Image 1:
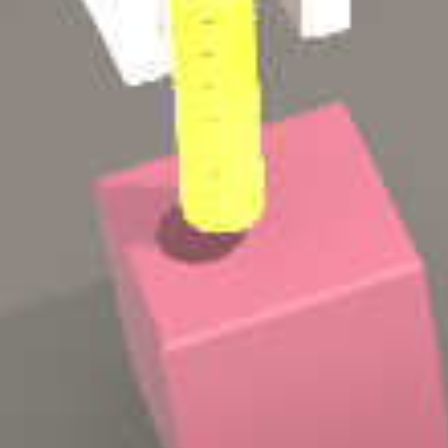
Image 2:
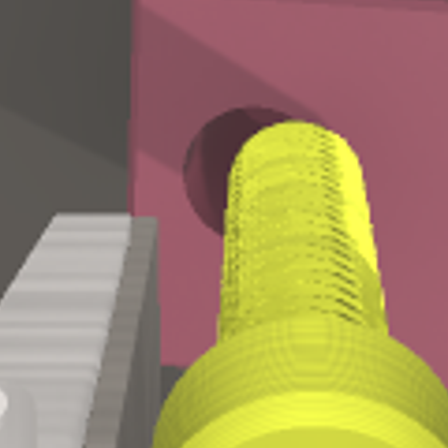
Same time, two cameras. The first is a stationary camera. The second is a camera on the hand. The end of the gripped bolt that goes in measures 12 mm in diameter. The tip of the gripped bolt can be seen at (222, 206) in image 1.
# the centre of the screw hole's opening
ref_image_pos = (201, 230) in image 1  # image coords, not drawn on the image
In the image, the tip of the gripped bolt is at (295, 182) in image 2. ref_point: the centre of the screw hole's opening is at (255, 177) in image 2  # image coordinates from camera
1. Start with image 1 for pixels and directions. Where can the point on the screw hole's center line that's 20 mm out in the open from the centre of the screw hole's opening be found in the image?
(181, 126)
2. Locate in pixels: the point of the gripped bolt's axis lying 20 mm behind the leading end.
(216, 98)
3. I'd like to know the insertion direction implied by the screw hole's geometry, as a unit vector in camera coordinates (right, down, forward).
[0.13, 0.83, 0.54]
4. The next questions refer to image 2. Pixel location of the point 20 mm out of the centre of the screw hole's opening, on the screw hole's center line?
(226, 276)
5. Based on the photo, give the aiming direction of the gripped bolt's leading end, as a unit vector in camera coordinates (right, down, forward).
[0.00, -0.16, 0.99]
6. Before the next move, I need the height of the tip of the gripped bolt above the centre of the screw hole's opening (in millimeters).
2.3
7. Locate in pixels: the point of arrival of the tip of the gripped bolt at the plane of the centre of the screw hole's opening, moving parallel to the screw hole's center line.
(297, 172)
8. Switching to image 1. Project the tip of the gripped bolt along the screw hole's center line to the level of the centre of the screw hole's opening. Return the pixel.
(225, 218)
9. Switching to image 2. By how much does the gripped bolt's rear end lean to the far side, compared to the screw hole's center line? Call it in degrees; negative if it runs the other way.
-1.7
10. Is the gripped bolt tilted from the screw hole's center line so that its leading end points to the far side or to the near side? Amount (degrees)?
1.7° to the far side
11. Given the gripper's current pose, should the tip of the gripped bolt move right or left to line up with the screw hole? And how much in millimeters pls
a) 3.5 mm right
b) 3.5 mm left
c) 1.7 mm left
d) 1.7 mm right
b
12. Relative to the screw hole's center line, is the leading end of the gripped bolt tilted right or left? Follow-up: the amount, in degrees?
5.7° left
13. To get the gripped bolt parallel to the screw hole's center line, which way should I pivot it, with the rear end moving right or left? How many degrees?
5.7° left
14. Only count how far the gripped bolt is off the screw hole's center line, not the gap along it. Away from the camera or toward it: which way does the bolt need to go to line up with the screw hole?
away
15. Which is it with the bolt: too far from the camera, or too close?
Too close to the camera, 1.4 mm.
